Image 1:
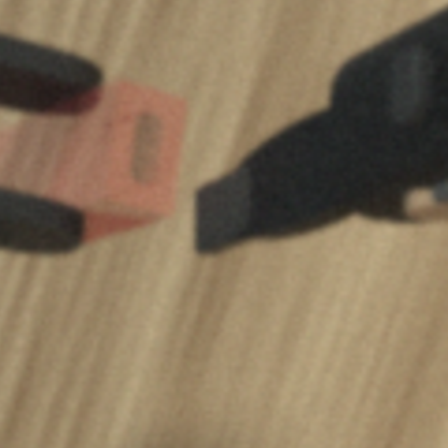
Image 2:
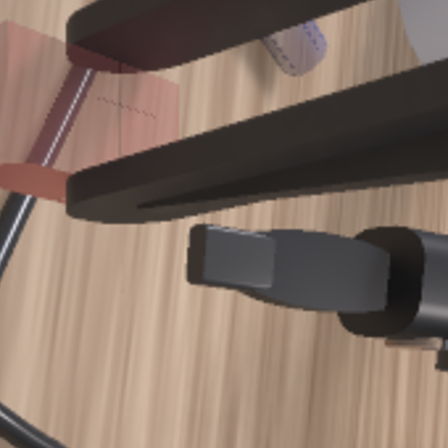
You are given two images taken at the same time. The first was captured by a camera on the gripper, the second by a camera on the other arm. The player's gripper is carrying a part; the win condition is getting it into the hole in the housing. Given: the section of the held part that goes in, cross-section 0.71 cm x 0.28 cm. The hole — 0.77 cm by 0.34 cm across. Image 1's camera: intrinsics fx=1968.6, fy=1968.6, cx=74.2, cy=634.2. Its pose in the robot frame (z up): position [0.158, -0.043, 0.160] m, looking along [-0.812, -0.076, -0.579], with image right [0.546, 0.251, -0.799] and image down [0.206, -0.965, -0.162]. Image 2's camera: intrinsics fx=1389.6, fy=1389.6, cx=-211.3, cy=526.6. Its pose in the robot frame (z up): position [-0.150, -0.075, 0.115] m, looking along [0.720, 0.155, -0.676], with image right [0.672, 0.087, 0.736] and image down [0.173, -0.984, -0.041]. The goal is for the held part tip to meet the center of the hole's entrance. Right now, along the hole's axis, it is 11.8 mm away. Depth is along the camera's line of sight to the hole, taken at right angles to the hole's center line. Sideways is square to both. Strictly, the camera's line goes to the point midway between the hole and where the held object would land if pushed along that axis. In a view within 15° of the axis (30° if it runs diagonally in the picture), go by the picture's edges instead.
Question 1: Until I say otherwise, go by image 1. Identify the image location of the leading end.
(205, 221)
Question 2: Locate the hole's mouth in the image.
(146, 148)
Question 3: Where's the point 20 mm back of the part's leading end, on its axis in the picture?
(300, 179)
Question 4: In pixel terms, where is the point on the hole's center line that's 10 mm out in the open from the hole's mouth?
(198, 129)
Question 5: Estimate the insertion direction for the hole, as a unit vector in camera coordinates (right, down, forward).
[-0.49, -0.02, 0.87]
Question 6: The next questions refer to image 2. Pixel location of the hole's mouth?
(145, 151)
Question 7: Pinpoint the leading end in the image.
(196, 253)
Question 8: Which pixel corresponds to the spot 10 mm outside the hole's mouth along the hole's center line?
(195, 167)
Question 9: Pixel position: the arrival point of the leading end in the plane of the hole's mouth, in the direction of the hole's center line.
(137, 239)
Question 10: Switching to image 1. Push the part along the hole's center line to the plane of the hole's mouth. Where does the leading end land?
(144, 239)
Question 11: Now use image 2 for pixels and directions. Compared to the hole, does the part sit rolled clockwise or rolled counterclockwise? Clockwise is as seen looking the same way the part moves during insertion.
counterclockwise
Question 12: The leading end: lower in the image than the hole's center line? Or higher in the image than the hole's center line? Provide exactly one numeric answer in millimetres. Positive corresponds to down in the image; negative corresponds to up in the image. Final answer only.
9.3
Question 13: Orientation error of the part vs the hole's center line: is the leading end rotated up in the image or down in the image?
down
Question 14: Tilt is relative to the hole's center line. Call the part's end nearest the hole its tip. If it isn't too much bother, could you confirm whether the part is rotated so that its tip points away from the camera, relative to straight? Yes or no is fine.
Yes
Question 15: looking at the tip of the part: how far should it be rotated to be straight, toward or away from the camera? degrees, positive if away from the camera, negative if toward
-7°
